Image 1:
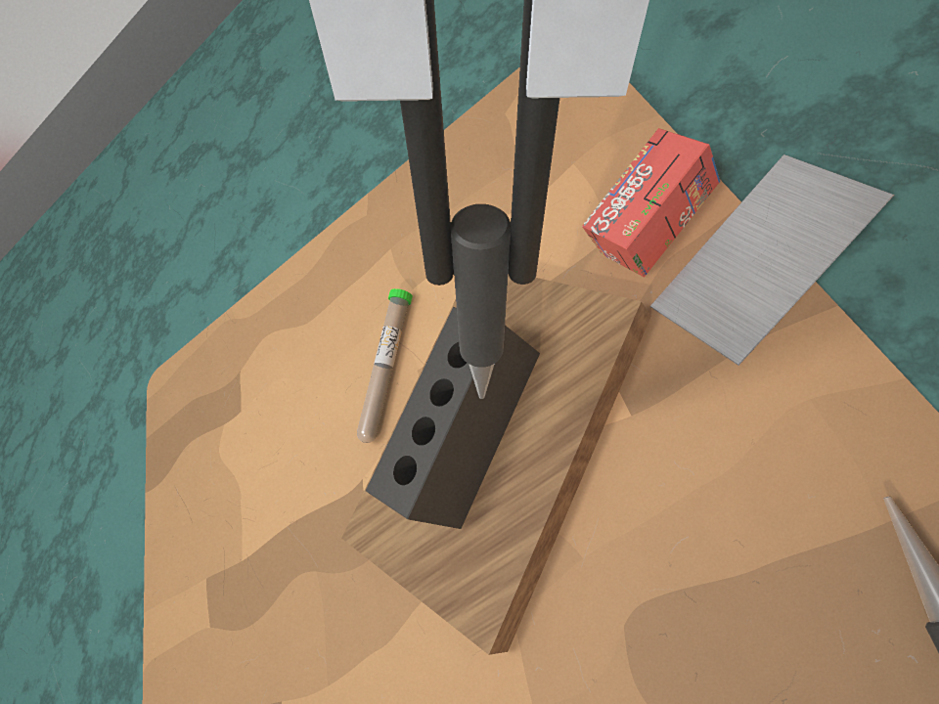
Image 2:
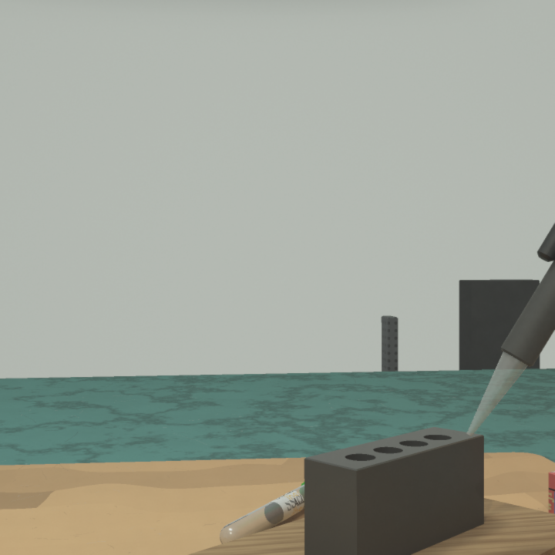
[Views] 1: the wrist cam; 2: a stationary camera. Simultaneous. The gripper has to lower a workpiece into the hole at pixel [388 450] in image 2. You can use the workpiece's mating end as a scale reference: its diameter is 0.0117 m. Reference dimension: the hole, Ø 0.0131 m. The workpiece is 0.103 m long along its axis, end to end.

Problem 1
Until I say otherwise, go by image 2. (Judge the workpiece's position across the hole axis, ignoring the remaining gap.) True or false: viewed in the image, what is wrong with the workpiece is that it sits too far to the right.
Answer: True
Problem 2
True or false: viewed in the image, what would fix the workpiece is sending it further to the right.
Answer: False
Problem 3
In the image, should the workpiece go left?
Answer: Yes
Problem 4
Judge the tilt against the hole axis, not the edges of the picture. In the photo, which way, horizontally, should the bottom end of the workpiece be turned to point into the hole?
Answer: Right
